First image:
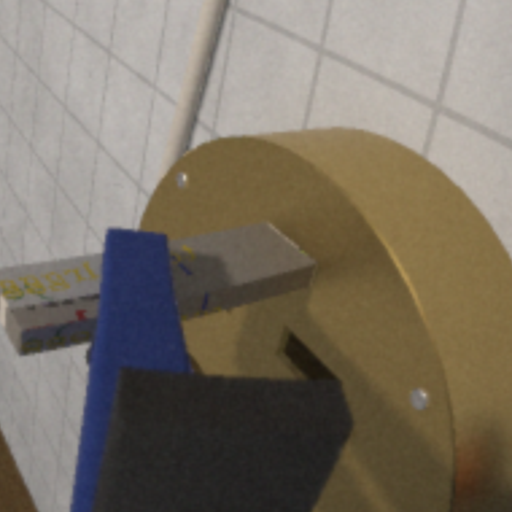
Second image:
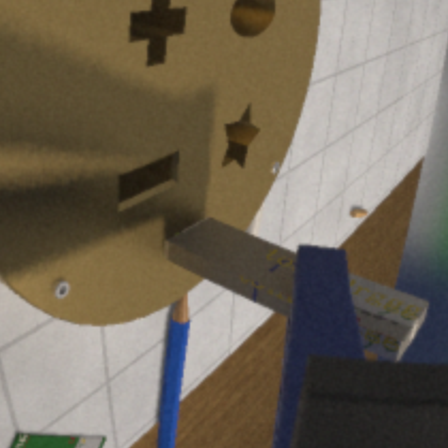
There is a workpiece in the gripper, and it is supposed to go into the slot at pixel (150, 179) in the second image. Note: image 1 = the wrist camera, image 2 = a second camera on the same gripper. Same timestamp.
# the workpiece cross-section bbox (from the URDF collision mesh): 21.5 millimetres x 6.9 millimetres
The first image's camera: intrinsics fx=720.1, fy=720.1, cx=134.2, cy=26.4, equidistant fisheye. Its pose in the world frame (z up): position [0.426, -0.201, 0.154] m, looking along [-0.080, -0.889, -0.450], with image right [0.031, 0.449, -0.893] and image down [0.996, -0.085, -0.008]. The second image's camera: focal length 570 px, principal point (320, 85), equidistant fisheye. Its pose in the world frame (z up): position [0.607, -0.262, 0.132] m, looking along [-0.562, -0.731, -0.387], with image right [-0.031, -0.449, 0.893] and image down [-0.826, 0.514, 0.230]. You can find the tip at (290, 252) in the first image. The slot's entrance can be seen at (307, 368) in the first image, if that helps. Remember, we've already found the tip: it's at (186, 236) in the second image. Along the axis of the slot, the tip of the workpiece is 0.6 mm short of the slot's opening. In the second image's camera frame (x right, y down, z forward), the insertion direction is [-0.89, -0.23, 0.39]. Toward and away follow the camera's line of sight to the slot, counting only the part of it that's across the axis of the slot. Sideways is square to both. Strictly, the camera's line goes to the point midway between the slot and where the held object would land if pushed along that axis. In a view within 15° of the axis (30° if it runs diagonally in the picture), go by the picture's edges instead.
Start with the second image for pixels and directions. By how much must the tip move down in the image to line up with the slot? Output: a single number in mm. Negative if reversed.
-11.1
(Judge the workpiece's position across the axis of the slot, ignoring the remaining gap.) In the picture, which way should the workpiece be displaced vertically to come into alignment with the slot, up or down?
Up
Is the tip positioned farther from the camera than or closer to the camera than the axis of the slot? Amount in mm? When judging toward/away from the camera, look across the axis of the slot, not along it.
29.5 mm farther
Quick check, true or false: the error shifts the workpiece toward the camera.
False
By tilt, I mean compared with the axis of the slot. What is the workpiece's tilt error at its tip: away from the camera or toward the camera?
The tip is off by 2° away from the camera.
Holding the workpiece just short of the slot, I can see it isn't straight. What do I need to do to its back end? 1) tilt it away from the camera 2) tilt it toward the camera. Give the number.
1
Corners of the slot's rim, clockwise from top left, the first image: (286, 331), (338, 383), (329, 406), (279, 354)
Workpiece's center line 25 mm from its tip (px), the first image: (210, 271)
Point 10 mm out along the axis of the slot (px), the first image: (276, 378)
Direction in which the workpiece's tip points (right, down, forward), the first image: [0.88, -0.01, 0.48]
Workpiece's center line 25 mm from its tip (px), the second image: (251, 265)
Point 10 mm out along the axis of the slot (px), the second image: (177, 191)
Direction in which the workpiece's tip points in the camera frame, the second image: [-0.88, -0.23, 0.42]
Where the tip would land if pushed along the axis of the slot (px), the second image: (185, 235)
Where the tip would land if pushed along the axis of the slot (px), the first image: (291, 252)
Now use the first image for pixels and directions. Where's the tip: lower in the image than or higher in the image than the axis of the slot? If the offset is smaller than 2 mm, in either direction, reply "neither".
Higher
